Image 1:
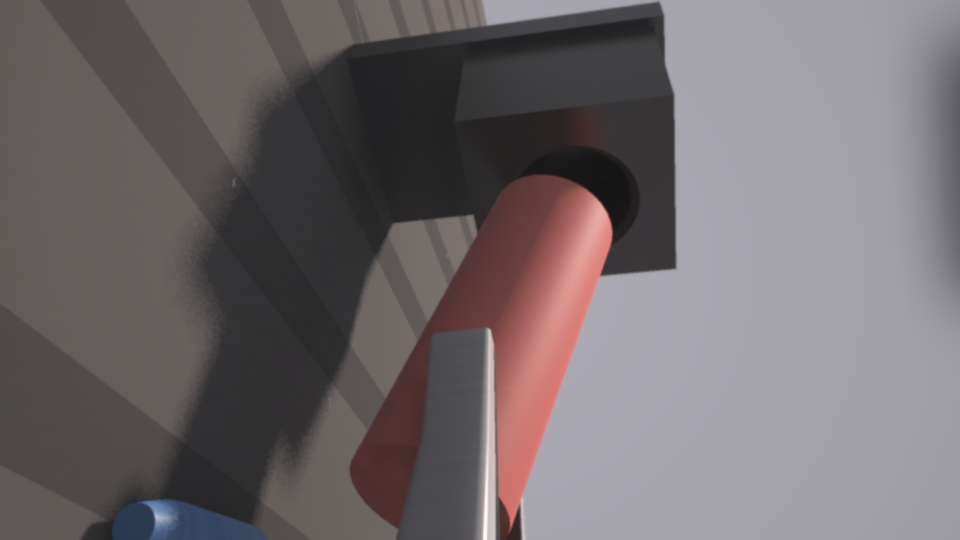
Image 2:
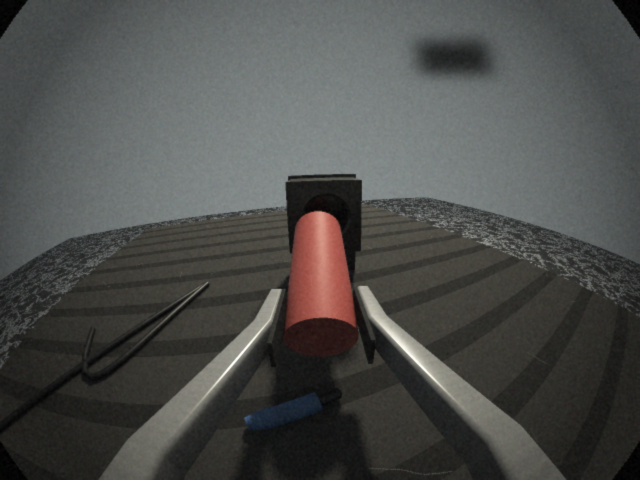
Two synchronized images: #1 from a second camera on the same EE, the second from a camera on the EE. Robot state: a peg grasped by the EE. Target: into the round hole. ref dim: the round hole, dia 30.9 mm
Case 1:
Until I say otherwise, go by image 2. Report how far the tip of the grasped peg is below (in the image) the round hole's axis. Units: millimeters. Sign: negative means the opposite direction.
5.1

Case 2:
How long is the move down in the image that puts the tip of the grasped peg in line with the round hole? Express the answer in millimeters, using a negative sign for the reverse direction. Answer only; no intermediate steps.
-5.1

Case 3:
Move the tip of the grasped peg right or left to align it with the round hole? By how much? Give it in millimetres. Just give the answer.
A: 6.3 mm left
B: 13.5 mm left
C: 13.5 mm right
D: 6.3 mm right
D

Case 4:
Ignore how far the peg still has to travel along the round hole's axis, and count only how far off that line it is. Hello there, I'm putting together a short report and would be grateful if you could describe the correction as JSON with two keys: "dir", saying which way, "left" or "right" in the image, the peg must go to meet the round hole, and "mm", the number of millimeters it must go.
{"dir": "right", "mm": 6.3}

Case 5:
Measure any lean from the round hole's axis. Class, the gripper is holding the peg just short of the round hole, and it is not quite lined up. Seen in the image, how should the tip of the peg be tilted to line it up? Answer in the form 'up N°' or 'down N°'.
down 16°

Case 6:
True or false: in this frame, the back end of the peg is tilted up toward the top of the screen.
False

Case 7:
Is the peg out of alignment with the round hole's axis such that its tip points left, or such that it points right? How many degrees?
0 degrees

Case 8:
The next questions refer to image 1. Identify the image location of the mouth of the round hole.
[571, 204]

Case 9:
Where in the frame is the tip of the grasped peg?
[551, 226]

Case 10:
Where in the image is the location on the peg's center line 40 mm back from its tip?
[498, 343]

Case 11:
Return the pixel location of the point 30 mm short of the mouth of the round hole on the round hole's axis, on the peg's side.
[576, 278]

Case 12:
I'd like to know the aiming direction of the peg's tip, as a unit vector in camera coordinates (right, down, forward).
[0.33, -0.63, 0.70]

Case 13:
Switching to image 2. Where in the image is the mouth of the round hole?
[326, 217]

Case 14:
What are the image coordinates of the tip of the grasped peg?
[317, 231]

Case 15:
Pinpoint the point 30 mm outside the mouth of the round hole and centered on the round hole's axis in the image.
[328, 228]

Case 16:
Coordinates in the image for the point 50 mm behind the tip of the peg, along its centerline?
[319, 288]

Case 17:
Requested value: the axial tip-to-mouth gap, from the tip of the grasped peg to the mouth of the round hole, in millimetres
17.9 mm

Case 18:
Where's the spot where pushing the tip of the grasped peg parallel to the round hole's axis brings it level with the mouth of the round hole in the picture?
[317, 224]

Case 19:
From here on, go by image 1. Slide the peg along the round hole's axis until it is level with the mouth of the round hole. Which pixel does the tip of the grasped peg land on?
[550, 185]

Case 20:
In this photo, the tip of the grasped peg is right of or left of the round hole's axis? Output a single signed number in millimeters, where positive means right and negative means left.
-5.3

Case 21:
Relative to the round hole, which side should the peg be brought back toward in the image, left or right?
Right
